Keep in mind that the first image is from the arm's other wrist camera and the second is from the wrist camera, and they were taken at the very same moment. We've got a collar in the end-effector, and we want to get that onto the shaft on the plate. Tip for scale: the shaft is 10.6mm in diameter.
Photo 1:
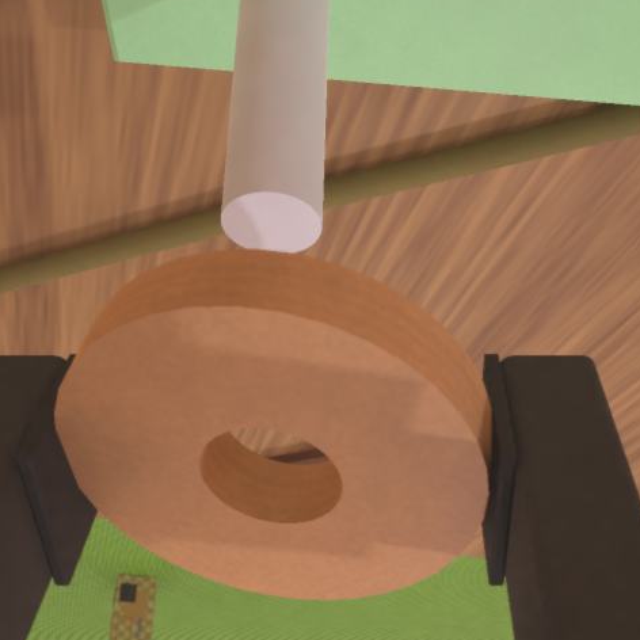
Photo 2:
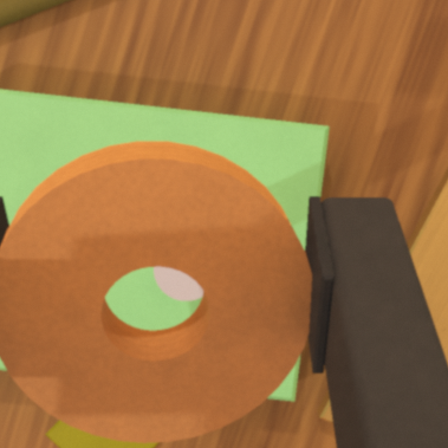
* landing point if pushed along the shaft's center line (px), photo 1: [296, 227]
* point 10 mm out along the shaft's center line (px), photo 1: [267, 306]
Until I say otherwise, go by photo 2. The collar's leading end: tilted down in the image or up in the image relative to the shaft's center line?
up
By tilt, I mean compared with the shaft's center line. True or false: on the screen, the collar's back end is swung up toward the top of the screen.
False
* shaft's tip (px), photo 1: [271, 224]
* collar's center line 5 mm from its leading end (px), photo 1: [276, 457]
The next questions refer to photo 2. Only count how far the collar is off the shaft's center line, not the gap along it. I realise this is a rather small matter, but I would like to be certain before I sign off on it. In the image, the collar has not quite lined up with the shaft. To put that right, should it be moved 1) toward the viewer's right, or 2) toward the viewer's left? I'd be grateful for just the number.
1
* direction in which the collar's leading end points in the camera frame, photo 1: [0.13, -0.74, 0.65]
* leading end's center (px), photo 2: [154, 287]
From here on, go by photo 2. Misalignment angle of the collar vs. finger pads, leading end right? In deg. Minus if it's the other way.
-7
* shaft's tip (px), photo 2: [185, 269]
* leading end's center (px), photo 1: [287, 419]
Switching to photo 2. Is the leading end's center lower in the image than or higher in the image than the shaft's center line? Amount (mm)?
higher, 0.4 mm
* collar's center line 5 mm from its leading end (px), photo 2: [155, 305]
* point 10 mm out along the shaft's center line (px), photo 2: [181, 277]
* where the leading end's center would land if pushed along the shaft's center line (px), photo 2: [170, 266]
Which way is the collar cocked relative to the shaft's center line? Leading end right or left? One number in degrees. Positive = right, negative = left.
-7
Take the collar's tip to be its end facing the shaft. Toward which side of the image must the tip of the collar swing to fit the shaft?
Right
